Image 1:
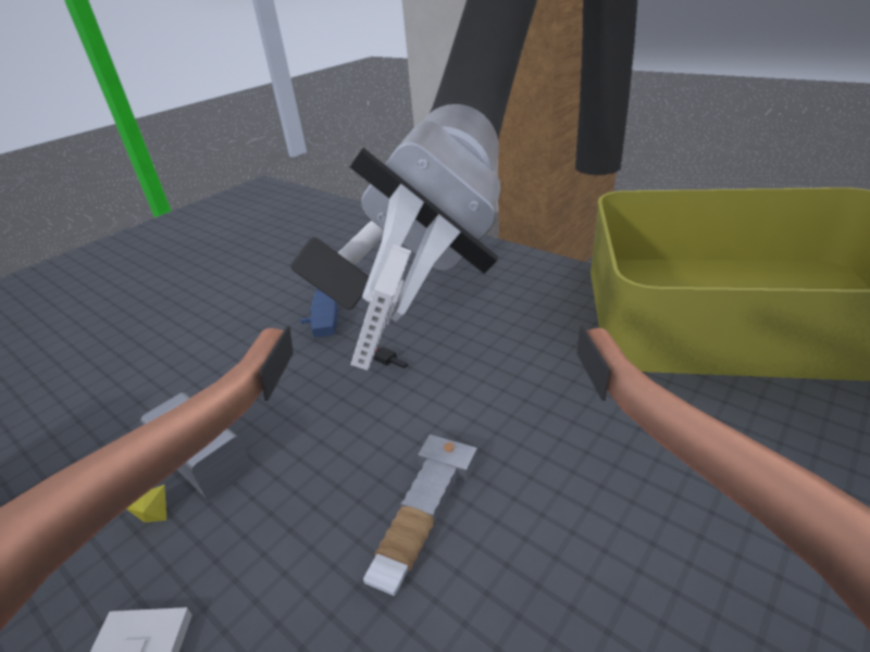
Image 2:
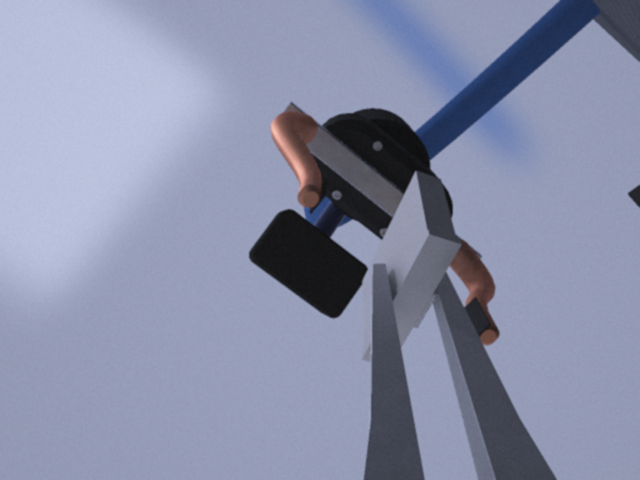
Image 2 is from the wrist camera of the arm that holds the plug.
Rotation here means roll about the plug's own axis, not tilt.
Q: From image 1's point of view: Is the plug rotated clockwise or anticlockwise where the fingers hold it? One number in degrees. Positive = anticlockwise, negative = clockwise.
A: 19
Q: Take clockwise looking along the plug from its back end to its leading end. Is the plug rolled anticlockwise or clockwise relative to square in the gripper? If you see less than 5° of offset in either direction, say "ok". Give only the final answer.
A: Clockwise
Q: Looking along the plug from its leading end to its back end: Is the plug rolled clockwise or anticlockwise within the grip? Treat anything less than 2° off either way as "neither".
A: Anticlockwise
